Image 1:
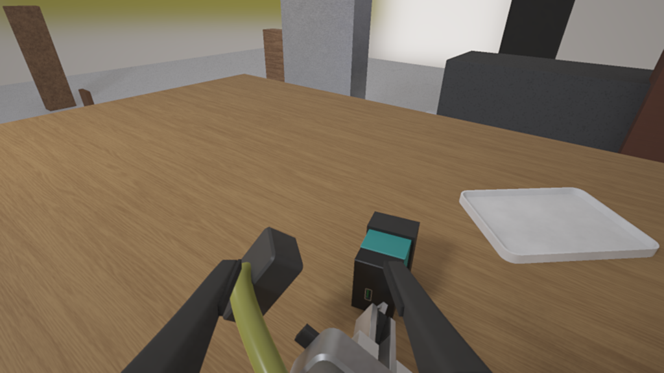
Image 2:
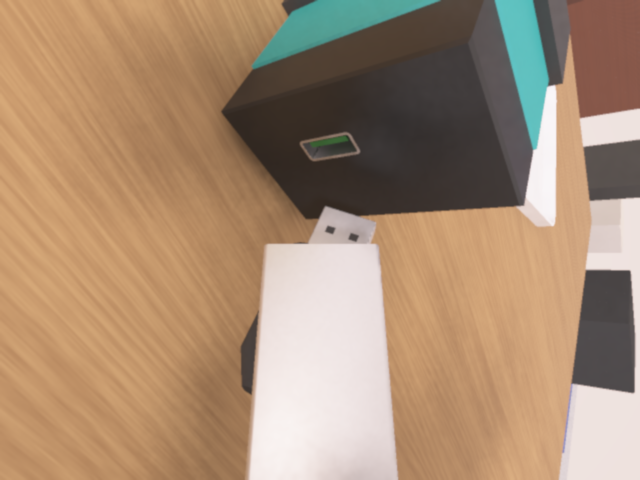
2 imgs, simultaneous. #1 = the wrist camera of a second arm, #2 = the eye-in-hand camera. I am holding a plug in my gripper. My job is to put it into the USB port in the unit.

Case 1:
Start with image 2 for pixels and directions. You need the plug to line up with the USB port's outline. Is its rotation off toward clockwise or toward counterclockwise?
It's off toward clockwise.
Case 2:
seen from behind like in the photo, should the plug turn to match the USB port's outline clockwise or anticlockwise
anticlockwise
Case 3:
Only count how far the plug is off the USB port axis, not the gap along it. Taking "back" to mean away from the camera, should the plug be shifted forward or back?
forward
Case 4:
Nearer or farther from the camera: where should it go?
nearer
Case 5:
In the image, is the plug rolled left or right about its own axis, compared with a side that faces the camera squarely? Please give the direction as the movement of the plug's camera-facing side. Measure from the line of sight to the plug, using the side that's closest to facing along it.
left
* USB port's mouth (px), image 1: (368, 294)
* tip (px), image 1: (381, 306)
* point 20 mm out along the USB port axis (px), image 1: (360, 312)
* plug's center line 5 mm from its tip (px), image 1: (379, 310)
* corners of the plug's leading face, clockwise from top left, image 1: (375, 307), (383, 301), (387, 305), (379, 311)
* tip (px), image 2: (350, 219)
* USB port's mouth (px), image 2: (329, 147)
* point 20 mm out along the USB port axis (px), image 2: (292, 217)
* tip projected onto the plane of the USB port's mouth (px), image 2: (362, 191)
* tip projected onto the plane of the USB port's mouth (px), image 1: (384, 298)
